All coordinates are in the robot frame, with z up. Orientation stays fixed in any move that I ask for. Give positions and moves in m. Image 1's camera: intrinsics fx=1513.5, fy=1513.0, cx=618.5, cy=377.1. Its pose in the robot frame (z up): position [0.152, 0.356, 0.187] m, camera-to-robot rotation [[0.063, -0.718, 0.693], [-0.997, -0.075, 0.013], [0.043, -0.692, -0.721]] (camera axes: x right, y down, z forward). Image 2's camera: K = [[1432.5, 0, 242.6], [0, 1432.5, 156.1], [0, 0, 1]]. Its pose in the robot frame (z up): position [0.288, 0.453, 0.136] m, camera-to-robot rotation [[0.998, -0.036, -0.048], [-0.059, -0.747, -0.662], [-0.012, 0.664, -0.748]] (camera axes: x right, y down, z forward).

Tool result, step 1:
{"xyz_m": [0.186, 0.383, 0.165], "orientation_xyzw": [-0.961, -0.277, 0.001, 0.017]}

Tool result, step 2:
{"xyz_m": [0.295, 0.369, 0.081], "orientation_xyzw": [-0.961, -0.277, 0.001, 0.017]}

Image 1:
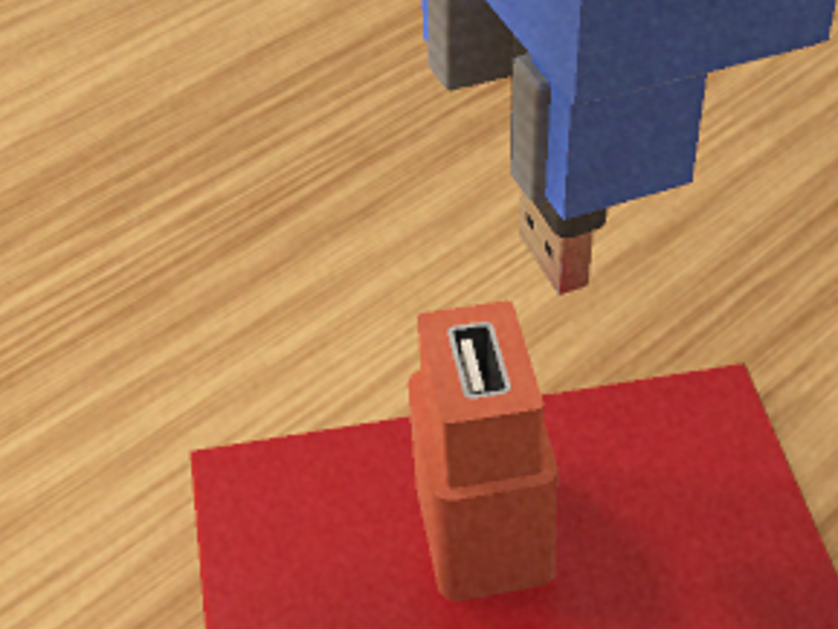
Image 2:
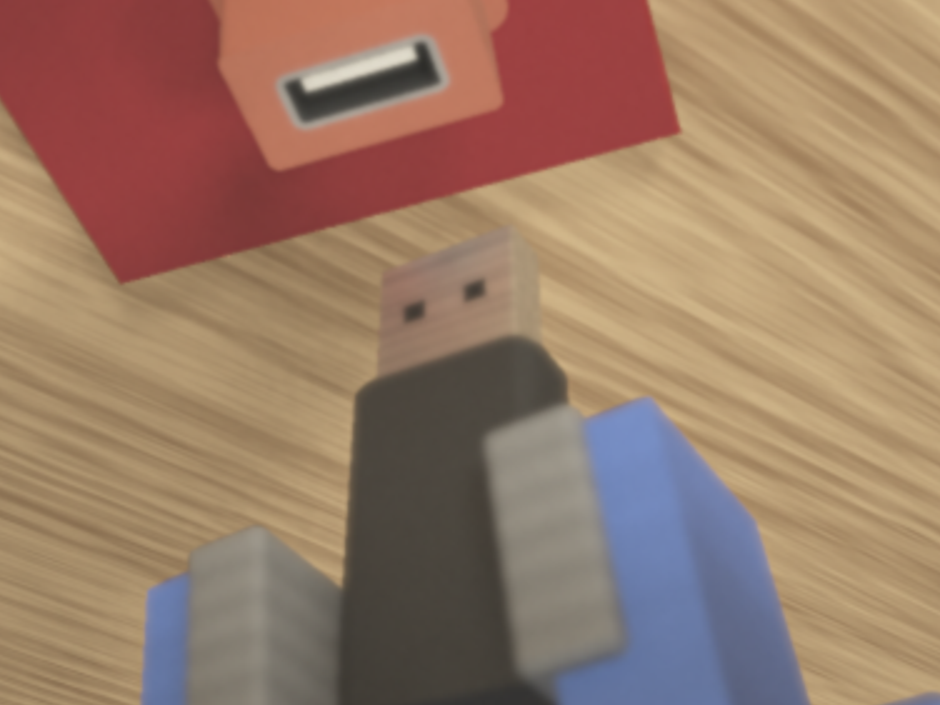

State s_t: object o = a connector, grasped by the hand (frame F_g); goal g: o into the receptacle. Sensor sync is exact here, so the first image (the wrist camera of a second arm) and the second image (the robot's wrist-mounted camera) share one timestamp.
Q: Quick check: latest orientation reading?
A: [-0.961, -0.277, 0.001, 0.017]
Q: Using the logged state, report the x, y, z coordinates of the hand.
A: [0.295, 0.369, 0.081]
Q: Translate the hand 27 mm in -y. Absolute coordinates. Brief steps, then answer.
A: Now at [0.295, 0.369, 0.081]
Move by [0.000, -0.027, 0.000]
x: 0.295 + 0.000 = 0.295
y: 0.369 - 0.027 = 0.342
z: 0.081 + 0.000 = 0.081
=> [0.295, 0.342, 0.081]
